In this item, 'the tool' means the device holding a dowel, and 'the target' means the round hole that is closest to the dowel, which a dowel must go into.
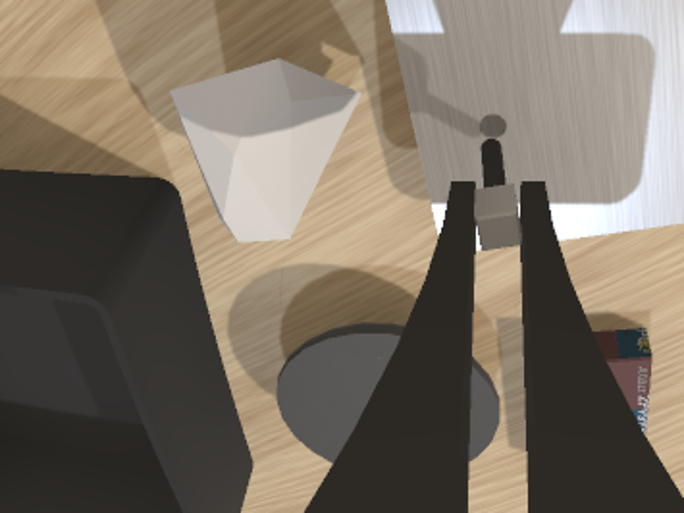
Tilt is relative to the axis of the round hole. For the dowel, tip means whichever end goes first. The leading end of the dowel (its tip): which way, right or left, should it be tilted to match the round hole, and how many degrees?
Right, 3°
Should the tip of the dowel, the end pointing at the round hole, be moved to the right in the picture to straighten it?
Yes
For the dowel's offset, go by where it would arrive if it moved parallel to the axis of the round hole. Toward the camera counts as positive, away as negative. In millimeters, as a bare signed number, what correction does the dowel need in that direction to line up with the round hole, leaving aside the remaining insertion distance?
2.9
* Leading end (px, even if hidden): x=491, y=146
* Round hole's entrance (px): x=492, y=126
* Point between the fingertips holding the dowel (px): x=498, y=205
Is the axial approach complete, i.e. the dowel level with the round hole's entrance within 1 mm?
No
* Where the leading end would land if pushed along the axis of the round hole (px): x=491, y=138
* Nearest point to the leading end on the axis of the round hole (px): x=492, y=134
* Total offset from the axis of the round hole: 2.9 mm
